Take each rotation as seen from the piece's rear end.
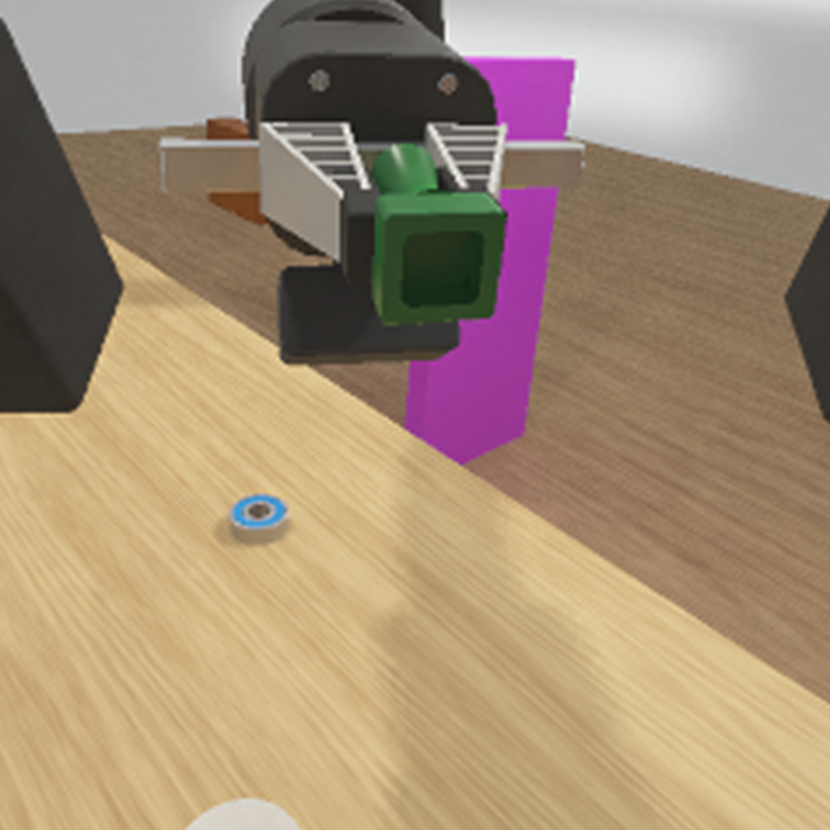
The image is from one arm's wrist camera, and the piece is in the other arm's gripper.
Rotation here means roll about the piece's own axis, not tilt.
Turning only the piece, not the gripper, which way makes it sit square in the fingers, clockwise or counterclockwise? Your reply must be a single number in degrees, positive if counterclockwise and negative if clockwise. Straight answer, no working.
1
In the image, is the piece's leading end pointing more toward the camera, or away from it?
toward
